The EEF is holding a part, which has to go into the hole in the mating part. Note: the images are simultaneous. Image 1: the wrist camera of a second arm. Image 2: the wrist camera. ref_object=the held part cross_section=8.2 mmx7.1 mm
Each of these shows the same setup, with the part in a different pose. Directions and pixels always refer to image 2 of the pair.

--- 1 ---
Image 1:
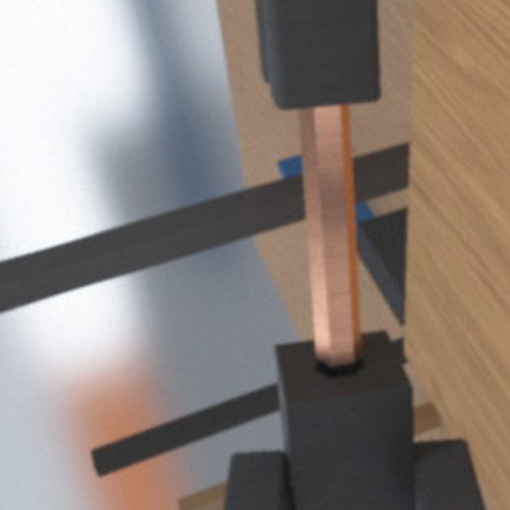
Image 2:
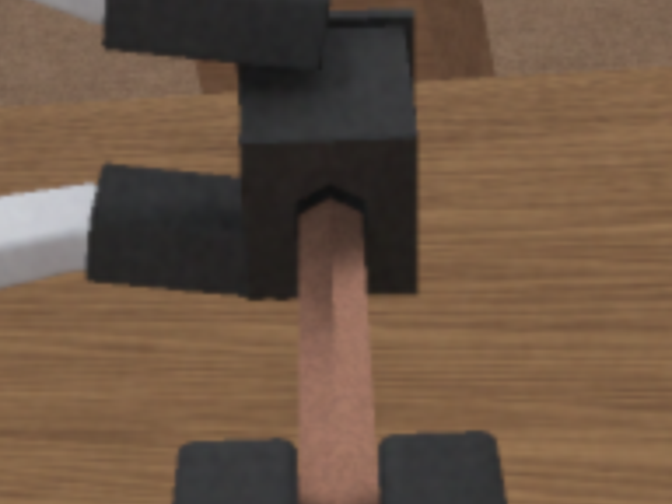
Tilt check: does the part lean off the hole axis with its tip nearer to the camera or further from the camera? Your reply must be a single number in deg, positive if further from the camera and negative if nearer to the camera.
0.0
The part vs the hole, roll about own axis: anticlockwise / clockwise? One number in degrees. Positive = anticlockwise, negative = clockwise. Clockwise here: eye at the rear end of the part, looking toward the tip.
0.0
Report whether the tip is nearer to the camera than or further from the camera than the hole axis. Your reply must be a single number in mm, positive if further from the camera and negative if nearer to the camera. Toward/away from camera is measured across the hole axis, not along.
0.0
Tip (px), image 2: (331, 229)
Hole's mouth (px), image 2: (330, 220)
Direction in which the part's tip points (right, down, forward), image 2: [-0.04, -0.41, 0.91]
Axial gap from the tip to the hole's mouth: 1.9 mm

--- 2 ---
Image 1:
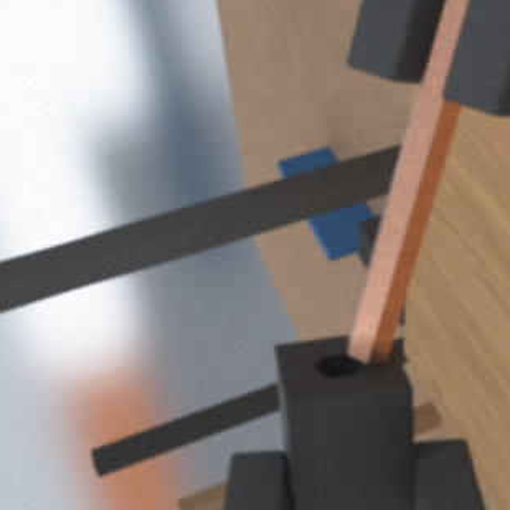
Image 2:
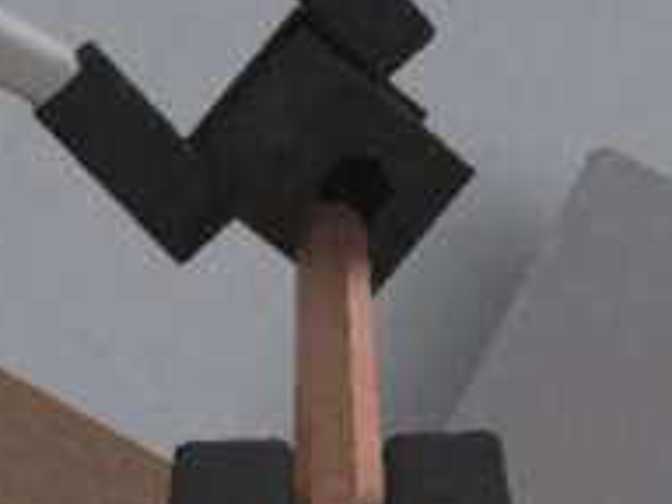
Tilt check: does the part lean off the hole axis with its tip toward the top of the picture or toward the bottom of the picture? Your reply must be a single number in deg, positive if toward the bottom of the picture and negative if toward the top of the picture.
-14.2
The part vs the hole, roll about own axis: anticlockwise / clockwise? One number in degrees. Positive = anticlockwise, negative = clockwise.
+20.2
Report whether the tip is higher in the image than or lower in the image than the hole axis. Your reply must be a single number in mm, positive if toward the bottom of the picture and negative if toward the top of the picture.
+3.8
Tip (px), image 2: (330, 229)
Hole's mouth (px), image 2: (355, 192)
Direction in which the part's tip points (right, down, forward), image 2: [-0.04, -0.41, 0.91]
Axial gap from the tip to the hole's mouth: 1.4 mm
